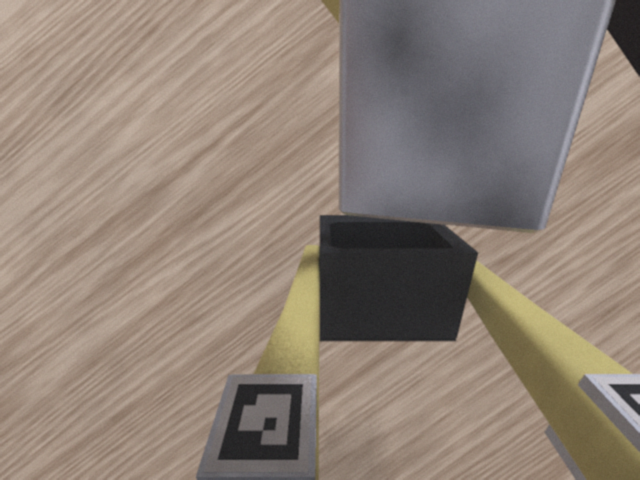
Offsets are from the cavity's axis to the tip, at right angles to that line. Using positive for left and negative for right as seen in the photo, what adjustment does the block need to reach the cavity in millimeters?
+12 mm
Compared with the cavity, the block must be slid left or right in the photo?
Left
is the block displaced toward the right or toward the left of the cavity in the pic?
toward the right
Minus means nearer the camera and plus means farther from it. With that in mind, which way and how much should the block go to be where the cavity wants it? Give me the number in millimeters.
+33 mm
